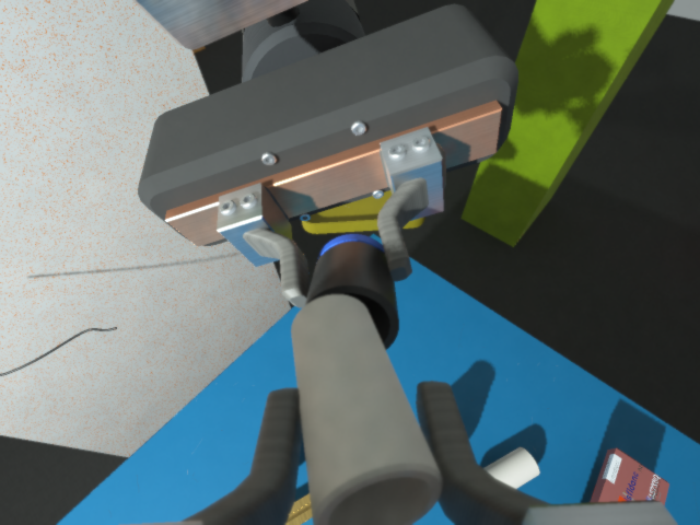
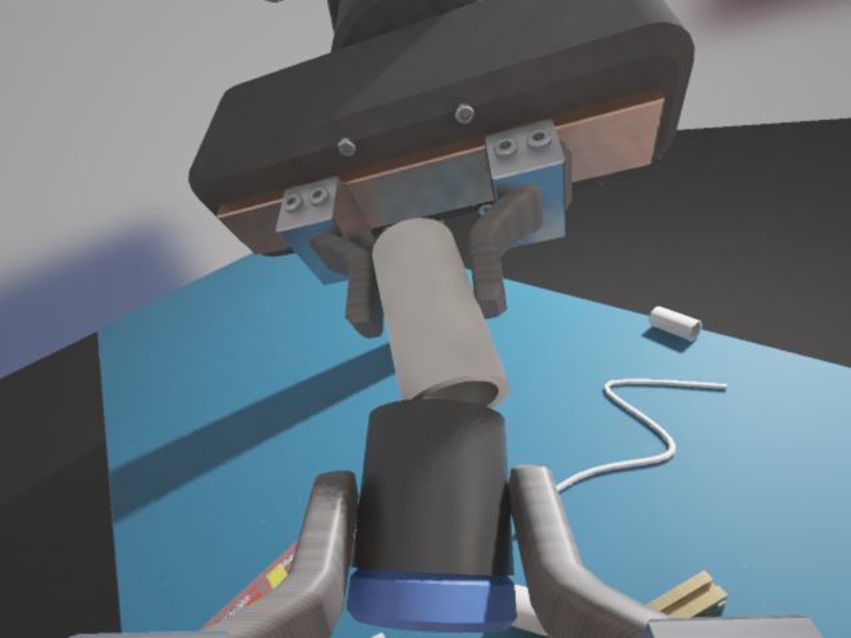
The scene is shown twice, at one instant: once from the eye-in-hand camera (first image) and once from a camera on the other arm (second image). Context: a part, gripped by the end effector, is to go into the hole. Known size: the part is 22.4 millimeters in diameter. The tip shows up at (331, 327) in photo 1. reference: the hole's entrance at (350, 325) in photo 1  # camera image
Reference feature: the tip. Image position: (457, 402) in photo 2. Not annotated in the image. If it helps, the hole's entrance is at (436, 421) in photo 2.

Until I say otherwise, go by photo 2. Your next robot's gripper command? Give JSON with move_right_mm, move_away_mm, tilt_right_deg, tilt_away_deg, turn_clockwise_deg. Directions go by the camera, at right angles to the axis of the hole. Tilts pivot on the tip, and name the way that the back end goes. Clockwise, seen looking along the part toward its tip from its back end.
{"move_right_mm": -4.2, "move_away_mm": 3.3, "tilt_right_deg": 15, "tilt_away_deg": -5, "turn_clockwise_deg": 0}
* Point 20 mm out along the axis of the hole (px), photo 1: (346, 382)
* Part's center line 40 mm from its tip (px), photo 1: (372, 475)
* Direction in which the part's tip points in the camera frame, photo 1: [-0.23, -0.48, 0.85]
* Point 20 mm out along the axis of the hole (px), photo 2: (439, 337)
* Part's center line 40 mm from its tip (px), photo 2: (417, 263)
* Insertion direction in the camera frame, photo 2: [-0.04, 0.85, -0.52]
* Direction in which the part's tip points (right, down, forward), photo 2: [0.22, 0.78, -0.58]
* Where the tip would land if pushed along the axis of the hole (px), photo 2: (457, 417)
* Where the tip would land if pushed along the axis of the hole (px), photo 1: (332, 320)
